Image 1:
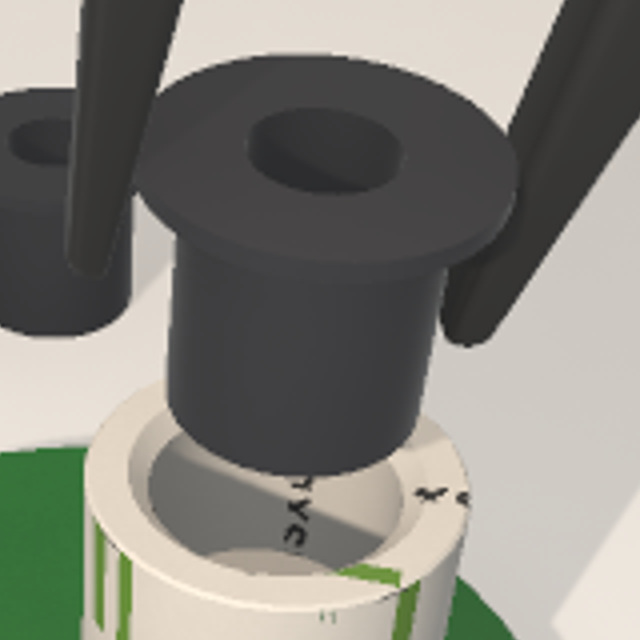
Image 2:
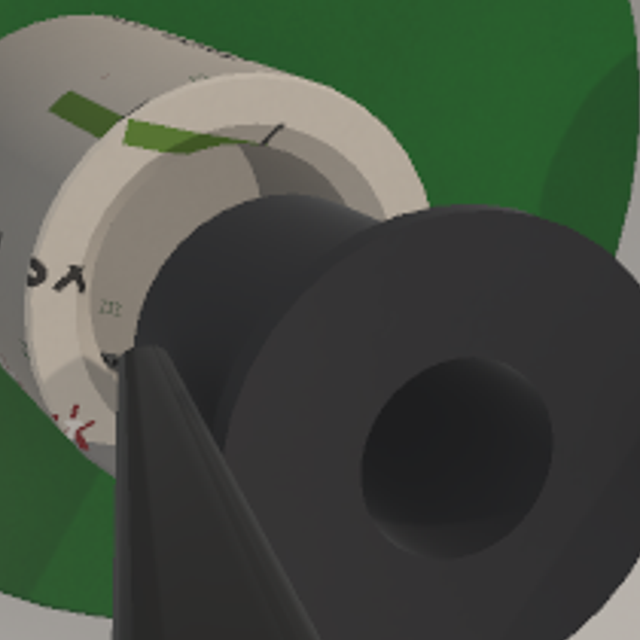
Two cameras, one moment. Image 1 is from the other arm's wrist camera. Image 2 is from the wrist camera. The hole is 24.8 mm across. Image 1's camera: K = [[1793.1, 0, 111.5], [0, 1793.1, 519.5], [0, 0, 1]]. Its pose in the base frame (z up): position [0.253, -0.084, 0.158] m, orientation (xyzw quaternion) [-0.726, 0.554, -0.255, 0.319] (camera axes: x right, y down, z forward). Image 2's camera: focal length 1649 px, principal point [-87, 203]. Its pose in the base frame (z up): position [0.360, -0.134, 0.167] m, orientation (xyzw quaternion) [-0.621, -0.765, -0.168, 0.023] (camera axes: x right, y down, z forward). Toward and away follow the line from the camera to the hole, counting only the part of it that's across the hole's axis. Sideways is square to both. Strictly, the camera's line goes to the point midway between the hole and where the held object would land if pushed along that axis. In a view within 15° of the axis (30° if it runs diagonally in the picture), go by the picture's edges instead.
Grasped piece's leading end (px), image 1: [292, 392]
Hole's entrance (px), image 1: [277, 473]
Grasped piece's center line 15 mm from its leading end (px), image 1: [309, 260]
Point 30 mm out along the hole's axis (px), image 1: [304, 204]
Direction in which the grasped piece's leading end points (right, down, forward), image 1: [-0.03, 0.72, 0.69]
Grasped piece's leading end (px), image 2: [276, 343]
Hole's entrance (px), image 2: [238, 294]
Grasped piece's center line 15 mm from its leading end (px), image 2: [370, 403]
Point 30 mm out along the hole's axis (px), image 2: [434, 421]
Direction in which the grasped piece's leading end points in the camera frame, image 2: [-0.23, -0.20, 0.95]
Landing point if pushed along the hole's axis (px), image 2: [229, 311]
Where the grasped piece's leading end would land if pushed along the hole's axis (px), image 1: [284, 464]
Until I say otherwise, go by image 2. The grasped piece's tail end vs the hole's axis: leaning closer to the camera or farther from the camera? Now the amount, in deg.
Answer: 2° closer
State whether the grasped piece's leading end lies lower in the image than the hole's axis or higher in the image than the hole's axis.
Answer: Lower
